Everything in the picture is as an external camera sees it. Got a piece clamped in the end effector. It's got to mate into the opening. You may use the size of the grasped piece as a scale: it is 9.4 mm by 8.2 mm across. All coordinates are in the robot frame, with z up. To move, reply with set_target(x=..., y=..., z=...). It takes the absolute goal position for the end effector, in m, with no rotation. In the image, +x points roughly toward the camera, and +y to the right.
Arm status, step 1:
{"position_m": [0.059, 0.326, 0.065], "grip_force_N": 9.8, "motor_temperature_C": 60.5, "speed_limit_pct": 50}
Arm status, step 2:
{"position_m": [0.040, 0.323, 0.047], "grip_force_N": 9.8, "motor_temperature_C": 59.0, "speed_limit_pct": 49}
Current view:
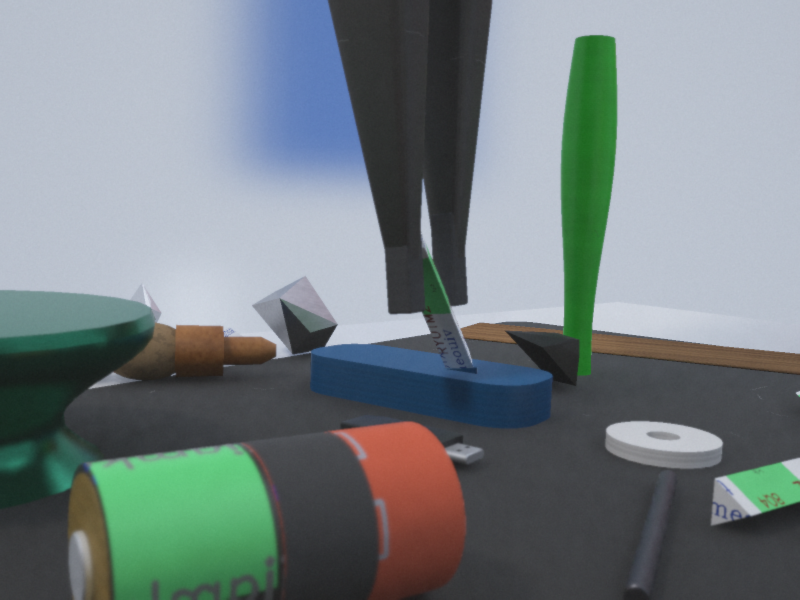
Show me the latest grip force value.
9.8 N
